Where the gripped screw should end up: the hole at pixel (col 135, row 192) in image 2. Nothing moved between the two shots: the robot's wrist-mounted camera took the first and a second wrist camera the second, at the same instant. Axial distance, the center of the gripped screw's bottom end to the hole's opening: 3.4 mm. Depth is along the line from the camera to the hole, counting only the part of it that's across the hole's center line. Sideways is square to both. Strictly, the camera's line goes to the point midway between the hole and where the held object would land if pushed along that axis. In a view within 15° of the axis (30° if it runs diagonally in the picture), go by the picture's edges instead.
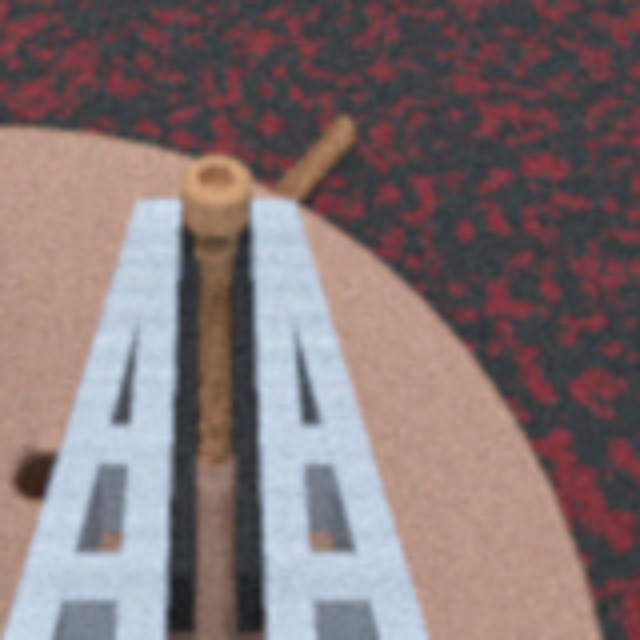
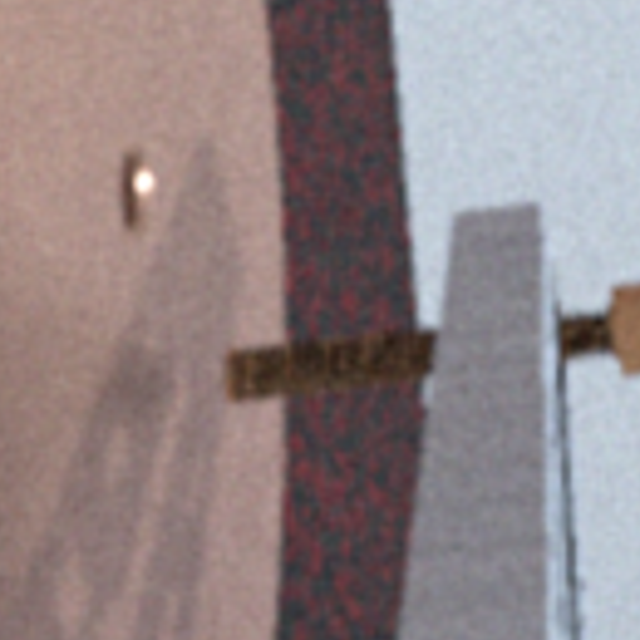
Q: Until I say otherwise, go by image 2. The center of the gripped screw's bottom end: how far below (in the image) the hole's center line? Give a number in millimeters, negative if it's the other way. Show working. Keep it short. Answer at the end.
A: Tip at (230, 376), hole at (135, 192)
Gap along the axis ≈ 3.4 mm
Pushed straight in, it lands at (185, 381)
Its miss has a component of 194.4 px toward the bottom of the picture
Scale that way ≈ 14.85 px/mm
Offset = 194.4 / 14.85 = 13.1 mm
Final answer: 13.1
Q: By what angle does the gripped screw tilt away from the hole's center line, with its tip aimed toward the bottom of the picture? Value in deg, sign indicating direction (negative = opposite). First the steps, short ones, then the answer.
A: Tip at (230, 376)
20 mm back along its center line: (495, 345)
If it were straight, that would be at (495, 345)
The difference has a component of 0.5 px toward the top of the picture
At about 14.9 px/mm, that's 0.5 / 14.9 = 0.0 mm
Its back end leans asin(0.0 / 20) = 0° that way
Final answer: 0
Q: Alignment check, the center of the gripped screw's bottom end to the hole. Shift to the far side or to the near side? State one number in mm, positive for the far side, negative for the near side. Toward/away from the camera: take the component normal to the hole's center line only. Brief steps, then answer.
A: Image 2: tip at (230, 376), hole at (135, 192)
Image 1: tip at (215, 450), hole at (41, 469)
Let g be the gap along the axis, d the offset away from image 2's camera, and s the offset downward in image 2
s ≈ 13.1 mm
In image 2 it looks 6.3 mm out along the axis: 0.95 g + 0.3 d - 0.02 s = 6.3
In image 1 it looks 16.6 mm across the axis (right is positive): 0.79 d + 0.61 s = 16.6
Solving: g = 3.5 mm, d = 10.9 mm
Final answer: -10.9
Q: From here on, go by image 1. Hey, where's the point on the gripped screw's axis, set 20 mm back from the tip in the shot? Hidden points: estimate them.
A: (215, 289)
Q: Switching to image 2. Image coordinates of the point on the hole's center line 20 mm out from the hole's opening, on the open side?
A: (412, 158)
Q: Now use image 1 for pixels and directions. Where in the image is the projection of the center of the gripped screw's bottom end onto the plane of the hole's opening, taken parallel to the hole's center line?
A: (215, 475)
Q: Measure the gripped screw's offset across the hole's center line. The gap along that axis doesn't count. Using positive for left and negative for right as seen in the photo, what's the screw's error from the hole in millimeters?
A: -16.9 mm
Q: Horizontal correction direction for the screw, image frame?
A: left
